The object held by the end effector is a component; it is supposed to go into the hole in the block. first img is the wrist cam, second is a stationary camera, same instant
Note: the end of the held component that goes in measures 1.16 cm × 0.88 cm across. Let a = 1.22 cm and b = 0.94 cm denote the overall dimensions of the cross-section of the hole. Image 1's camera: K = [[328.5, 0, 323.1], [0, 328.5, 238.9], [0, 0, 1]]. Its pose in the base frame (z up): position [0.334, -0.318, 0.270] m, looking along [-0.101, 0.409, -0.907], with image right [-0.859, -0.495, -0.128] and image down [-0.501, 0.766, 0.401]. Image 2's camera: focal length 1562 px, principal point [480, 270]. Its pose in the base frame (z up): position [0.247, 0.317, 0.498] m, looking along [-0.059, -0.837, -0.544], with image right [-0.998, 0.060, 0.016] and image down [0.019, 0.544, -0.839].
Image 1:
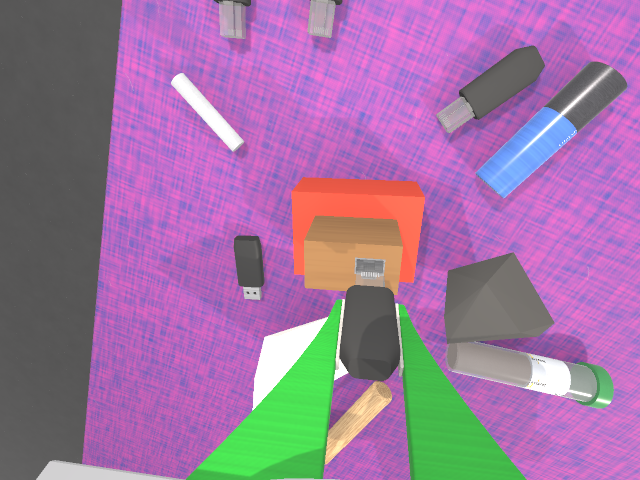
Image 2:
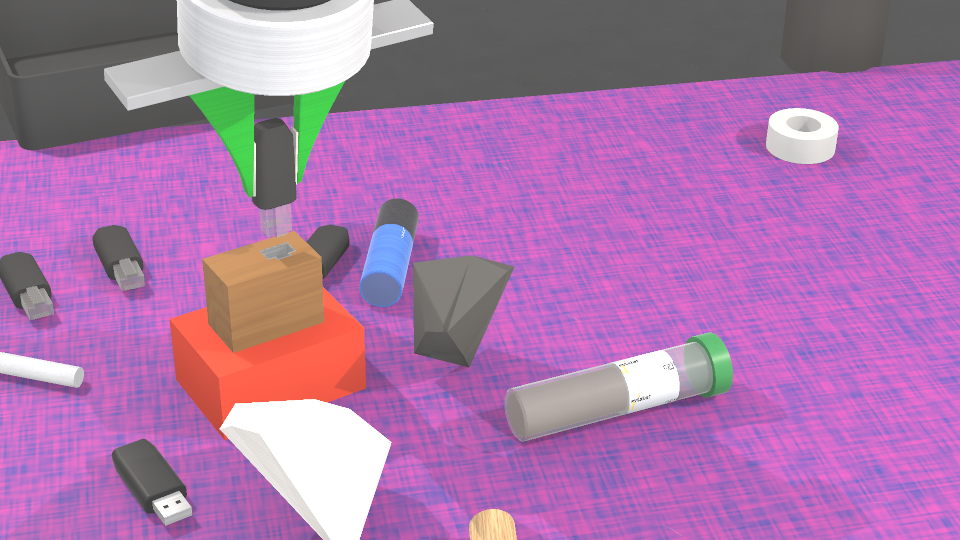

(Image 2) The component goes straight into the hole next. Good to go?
Yes. It's lined up and straight, so push it straight in.
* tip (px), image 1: [369, 278]
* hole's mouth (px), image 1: [369, 266]
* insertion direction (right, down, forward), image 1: [0.13, -0.40, 0.91]
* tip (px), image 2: [276, 230]
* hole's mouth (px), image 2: [277, 251]
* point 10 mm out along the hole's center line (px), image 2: [276, 231]
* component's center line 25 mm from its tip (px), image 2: [273, 180]
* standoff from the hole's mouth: 10.3 mm
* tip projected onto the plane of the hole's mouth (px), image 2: [277, 251]
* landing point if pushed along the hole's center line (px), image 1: [369, 267]
